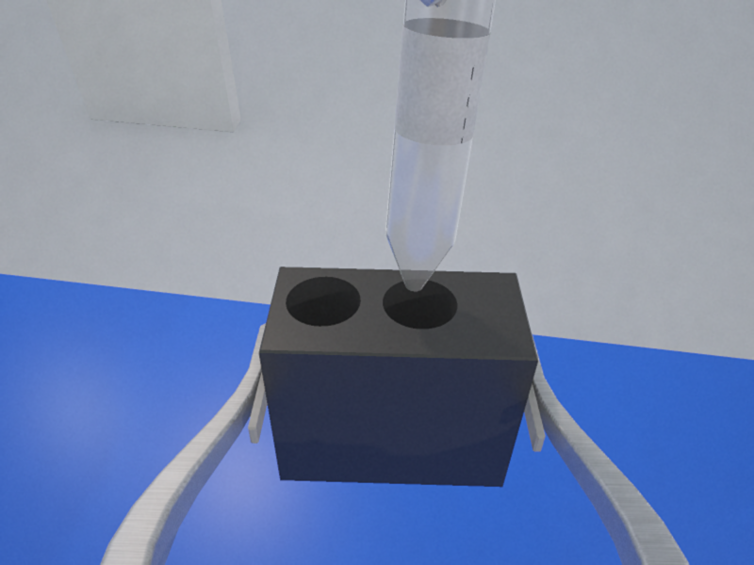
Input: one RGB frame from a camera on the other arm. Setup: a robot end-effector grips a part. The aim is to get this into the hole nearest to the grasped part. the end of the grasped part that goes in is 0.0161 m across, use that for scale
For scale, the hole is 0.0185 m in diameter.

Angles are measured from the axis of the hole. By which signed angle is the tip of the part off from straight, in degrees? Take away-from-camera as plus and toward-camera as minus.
-5°
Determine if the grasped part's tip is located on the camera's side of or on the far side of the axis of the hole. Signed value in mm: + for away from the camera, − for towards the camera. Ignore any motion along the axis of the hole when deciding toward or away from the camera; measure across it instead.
0.9
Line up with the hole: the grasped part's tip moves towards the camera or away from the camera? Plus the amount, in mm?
0.9 mm towards
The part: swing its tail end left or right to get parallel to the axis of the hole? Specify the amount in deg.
2° left
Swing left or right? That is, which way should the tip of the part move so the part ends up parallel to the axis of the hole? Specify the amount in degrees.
2° right
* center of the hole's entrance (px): (419, 302)
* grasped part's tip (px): (413, 286)
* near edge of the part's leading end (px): (413, 291)
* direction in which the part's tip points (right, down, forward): [-0.07, 0.82, 0.57]
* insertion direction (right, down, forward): [-0.01, 0.77, 0.64]
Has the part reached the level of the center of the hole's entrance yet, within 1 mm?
no
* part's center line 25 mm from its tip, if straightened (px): (420, 198)
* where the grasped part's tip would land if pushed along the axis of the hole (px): (413, 300)
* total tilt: 6°
